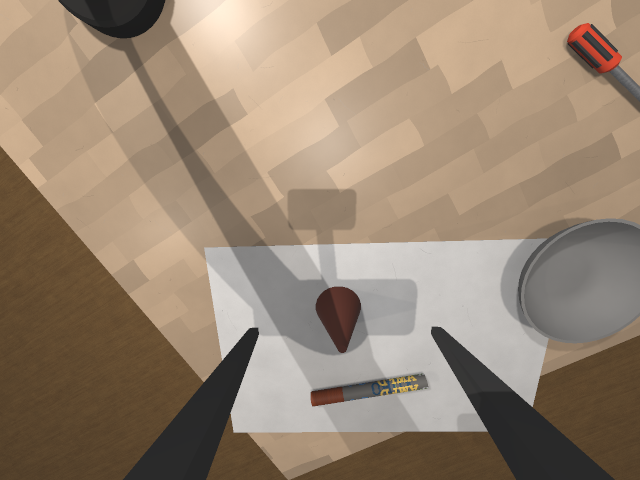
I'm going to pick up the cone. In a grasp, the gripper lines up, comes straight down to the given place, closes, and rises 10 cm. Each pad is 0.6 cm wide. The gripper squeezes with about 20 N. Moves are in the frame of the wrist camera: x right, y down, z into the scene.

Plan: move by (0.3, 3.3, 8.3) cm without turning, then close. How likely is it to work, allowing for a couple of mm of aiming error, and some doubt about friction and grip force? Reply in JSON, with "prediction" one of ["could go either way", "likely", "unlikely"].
{"prediction": "could go either way"}

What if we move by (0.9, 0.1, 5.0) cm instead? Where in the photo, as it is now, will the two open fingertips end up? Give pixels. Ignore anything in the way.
(285, 308) and (414, 307)

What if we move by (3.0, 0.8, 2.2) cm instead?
(309, 330) and (460, 329)

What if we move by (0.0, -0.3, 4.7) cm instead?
(273, 304) and (404, 303)

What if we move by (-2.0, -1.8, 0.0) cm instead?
(224, 300) and (396, 298)

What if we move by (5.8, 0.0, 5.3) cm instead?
(345, 307) and (473, 306)

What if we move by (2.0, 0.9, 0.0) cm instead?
(291, 346) and (464, 345)

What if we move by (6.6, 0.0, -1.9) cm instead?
(373, 343) and (573, 343)
